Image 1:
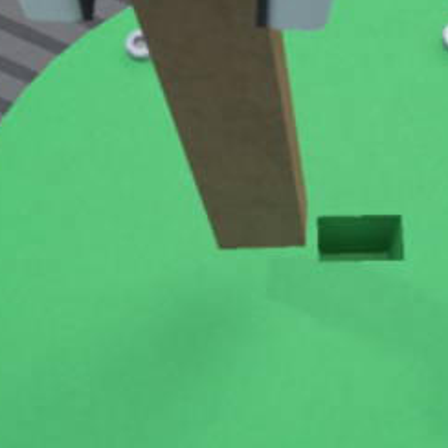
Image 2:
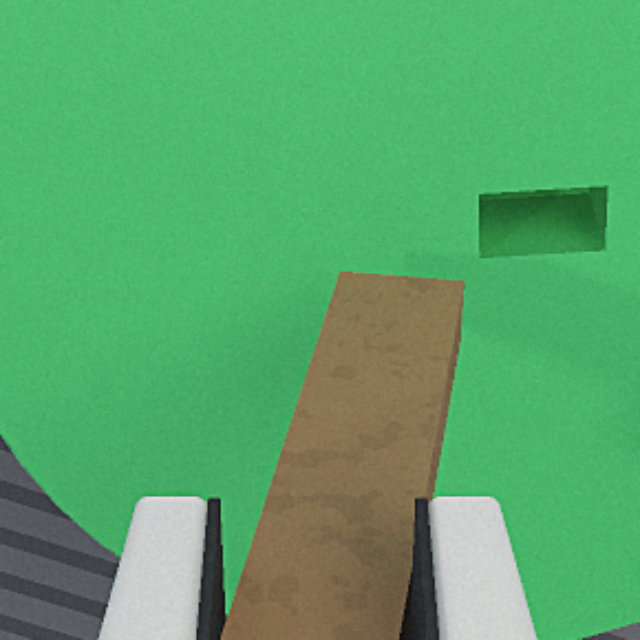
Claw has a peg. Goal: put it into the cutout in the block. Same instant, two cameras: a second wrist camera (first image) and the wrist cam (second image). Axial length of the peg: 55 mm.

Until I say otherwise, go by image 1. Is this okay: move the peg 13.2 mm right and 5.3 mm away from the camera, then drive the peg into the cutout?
Not yet. Swing the peg's back end 10 deg right and 2 deg toward the camera, pivoting on its tip. Twist it 4 deg counterclockwise, as seen from its back end. Then make that move, and guide it straight in.
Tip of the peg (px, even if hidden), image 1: (263, 228)
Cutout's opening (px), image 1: (360, 238)
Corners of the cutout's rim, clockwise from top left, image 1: (316, 216), (401, 214), (404, 260), (318, 262)
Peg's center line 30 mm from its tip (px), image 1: (221, 59)
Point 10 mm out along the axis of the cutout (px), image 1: (370, 201)
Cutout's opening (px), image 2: (542, 222)
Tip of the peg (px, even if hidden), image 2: (401, 304)
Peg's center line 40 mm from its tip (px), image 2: (336, 566)
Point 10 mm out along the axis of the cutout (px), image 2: (555, 276)
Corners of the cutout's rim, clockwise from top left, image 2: (478, 193), (608, 185), (605, 250), (479, 258)
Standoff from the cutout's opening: 8.6 mm
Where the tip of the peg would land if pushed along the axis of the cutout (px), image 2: (397, 256)
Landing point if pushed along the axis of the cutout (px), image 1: (262, 258)
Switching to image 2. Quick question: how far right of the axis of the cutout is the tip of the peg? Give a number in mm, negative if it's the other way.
-14.2
